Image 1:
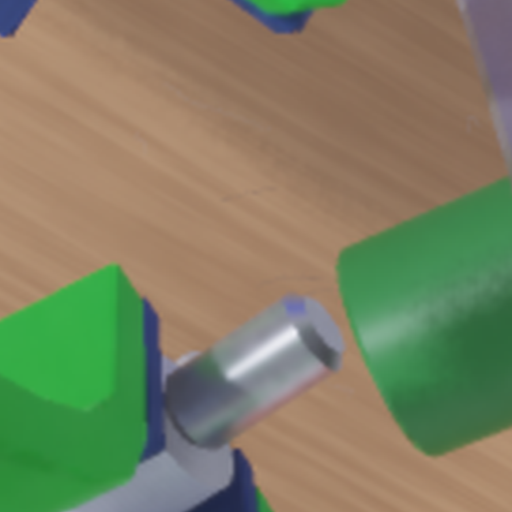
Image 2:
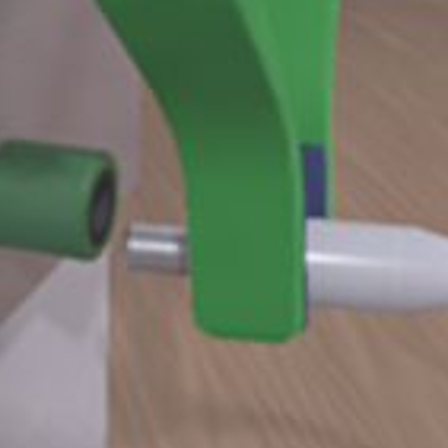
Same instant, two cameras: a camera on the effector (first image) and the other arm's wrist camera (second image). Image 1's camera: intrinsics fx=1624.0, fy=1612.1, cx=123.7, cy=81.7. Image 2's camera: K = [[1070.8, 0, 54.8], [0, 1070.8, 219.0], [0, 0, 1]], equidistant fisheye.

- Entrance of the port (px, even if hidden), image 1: (383, 353)
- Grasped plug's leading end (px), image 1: (324, 324)
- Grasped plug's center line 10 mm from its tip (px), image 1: (195, 409)
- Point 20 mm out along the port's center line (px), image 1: (82, 479)
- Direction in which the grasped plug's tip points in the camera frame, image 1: [0.75, -0.58, -0.32]
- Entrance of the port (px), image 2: (101, 207)
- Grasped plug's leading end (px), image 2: (123, 246)
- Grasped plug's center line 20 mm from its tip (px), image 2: (301, 261)
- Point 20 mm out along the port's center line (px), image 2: (275, 234)
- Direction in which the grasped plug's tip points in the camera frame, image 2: [-0.98, -0.08, 0.18]
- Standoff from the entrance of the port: 0.0031 m
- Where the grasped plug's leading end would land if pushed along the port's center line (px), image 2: (97, 242)
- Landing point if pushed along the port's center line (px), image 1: (371, 304)
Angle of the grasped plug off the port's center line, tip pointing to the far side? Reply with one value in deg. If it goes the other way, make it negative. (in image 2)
-11
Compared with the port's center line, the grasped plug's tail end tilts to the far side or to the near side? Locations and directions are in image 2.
Far side
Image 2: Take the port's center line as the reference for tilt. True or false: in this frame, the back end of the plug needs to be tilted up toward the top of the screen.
False
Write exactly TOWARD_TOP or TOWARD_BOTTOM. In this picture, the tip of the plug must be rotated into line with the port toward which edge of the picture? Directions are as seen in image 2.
TOWARD_TOP
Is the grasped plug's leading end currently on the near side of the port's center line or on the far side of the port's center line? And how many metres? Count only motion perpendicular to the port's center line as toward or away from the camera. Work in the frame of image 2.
0.0006 m to the far side
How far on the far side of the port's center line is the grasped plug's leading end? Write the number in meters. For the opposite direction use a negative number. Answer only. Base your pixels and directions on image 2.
0.0006
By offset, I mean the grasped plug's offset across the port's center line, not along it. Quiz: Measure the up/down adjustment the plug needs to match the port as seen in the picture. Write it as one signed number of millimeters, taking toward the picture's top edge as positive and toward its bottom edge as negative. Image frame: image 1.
-2.9 mm
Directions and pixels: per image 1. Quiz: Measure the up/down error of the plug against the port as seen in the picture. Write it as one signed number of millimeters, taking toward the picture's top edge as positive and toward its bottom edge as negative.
+2.9 mm
